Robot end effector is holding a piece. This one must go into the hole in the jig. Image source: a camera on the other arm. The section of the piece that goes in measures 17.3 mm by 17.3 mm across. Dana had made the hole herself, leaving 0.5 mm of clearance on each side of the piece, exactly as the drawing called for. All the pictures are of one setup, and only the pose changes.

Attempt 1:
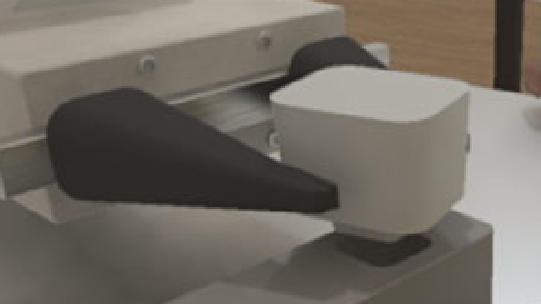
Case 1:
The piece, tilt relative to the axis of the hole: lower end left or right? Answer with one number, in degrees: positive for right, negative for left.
0
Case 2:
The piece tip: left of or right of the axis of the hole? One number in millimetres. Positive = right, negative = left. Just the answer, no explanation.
-0.7
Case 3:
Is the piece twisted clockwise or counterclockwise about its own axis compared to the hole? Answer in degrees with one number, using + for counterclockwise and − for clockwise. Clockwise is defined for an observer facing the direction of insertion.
18
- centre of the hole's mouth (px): [383, 244]
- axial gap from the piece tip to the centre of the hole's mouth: 4.5 mm

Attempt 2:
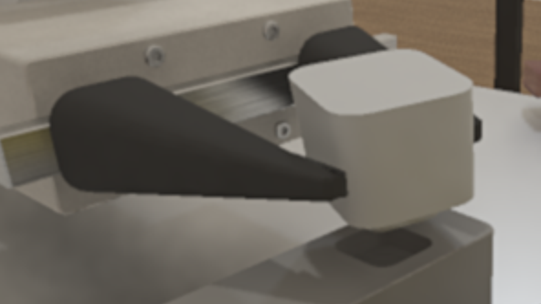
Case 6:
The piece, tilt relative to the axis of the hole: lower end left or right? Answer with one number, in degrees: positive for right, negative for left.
4
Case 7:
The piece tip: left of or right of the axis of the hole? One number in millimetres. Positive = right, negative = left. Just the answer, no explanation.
2.7
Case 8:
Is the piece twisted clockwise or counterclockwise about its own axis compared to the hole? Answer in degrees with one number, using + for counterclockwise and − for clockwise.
-22
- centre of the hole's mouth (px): [383, 244]
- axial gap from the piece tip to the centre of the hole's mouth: 7.7 mm

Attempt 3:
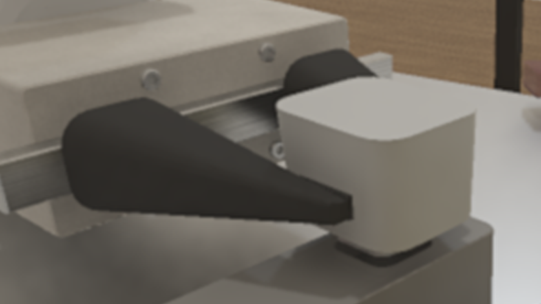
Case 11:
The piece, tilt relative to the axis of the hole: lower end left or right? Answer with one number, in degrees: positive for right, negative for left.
0
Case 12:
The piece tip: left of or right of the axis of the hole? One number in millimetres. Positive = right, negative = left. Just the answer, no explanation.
0.0
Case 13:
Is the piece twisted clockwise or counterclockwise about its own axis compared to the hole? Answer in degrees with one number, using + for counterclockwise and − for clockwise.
0
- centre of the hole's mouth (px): [383, 244]
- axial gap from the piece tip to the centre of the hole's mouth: 2.1 mm

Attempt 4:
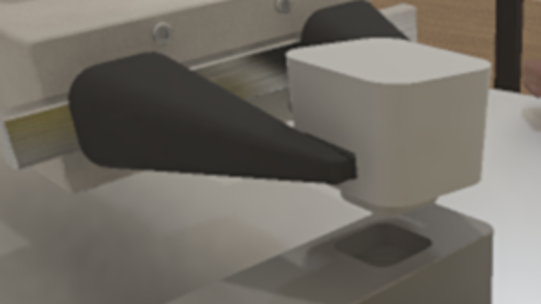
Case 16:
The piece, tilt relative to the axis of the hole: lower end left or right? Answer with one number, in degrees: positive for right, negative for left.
-2
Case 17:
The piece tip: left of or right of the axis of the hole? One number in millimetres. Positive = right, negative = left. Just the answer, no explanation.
1.9
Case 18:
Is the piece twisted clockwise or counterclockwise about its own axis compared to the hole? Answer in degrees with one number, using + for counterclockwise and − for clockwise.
-4
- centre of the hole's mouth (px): [383, 244]
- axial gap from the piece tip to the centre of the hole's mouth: 12.3 mm

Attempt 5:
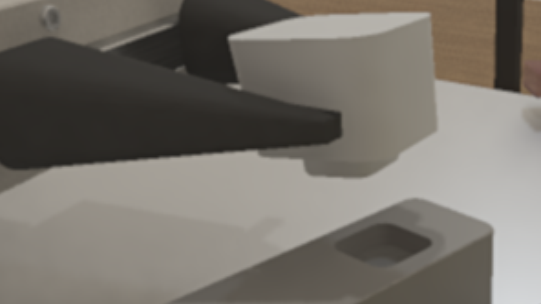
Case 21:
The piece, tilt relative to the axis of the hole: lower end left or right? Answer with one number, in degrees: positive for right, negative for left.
5
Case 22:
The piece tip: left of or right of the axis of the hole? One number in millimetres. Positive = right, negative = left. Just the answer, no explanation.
-5.8
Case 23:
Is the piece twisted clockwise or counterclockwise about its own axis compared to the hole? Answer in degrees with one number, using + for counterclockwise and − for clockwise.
16
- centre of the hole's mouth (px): [383, 244]
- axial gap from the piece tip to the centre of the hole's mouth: 17.2 mm

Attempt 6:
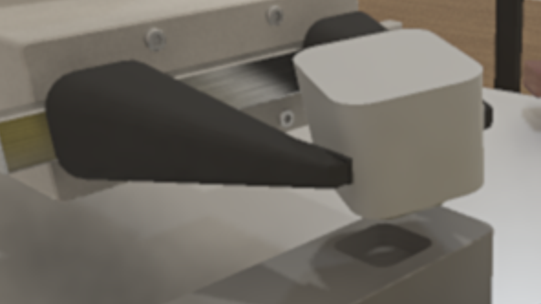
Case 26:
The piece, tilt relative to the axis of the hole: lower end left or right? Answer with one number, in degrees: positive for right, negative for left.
5
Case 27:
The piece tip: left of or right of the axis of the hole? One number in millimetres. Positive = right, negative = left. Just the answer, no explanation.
4.6
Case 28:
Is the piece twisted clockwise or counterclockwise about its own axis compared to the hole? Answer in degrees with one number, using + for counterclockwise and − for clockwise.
-24
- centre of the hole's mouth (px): [383, 244]
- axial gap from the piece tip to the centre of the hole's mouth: 12.4 mm

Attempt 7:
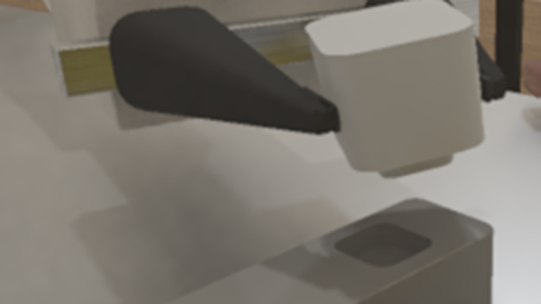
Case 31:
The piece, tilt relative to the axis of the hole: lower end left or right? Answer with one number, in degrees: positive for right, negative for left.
9
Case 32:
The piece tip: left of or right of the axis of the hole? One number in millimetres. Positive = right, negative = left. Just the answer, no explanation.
7.1
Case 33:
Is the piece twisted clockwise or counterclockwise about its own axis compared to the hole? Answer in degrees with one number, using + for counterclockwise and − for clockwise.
-33
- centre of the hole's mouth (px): [383, 244]
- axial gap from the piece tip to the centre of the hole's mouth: 17.8 mm

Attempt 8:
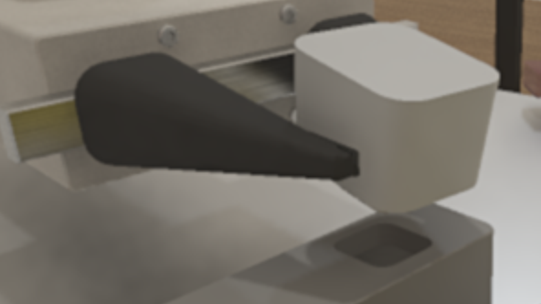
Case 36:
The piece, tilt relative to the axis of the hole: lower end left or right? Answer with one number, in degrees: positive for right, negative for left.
-7
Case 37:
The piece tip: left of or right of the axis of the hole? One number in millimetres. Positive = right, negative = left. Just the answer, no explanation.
1.0
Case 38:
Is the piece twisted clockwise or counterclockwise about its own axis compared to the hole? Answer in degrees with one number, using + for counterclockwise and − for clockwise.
-4
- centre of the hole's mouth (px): [383, 244]
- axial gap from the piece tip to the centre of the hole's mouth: 12.8 mm
